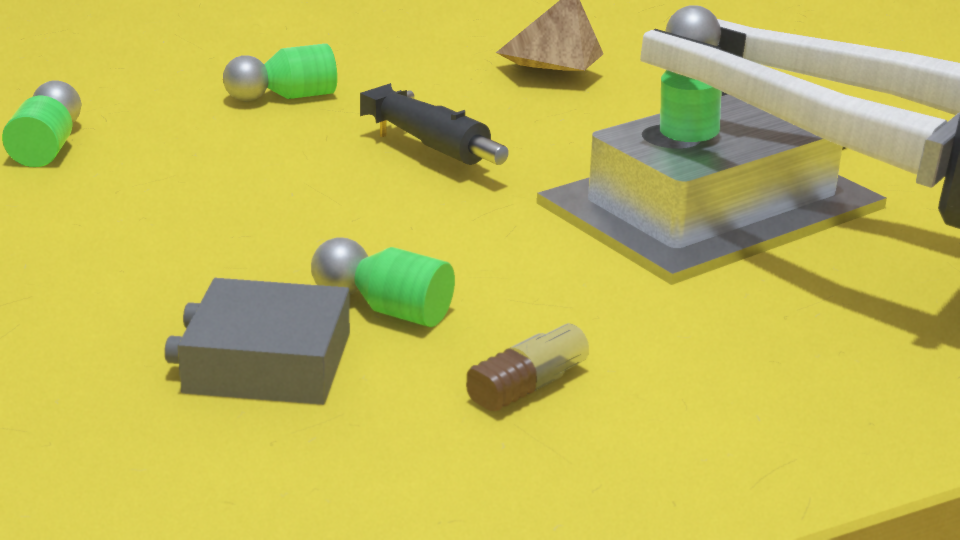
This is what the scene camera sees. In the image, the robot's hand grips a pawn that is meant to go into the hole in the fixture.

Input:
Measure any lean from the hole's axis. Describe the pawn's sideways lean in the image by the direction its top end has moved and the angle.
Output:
Left, 3.4°

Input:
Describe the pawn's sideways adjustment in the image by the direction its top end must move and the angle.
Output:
Right, 3.4°

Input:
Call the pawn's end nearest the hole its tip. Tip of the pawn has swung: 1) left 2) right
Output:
2

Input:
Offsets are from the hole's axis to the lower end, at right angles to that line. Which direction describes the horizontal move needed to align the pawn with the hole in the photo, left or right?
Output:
Left

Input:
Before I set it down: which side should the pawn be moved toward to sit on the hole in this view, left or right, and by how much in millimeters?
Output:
Left, 7 millimeters
